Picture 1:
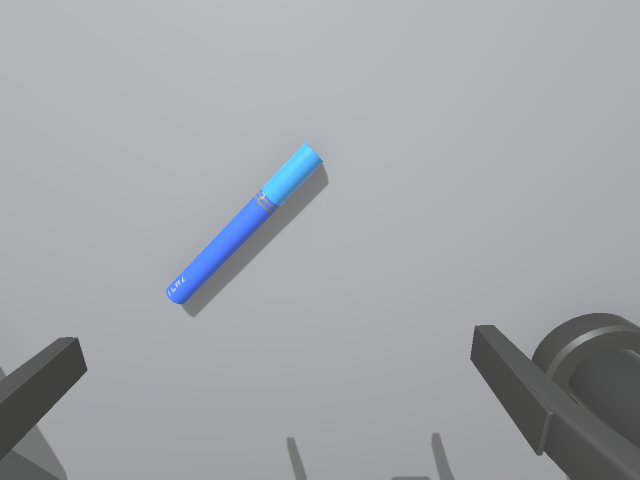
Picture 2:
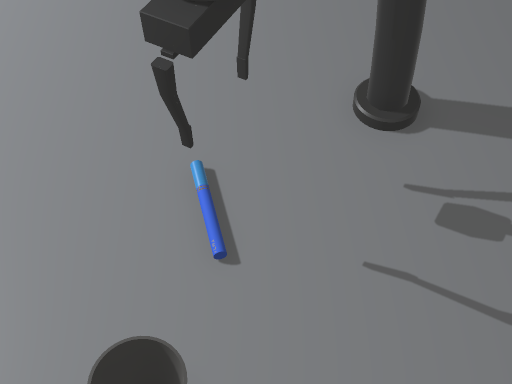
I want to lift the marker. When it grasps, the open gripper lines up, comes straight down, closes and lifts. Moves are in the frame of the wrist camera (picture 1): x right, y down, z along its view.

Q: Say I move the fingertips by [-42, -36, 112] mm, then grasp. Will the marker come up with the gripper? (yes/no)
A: no
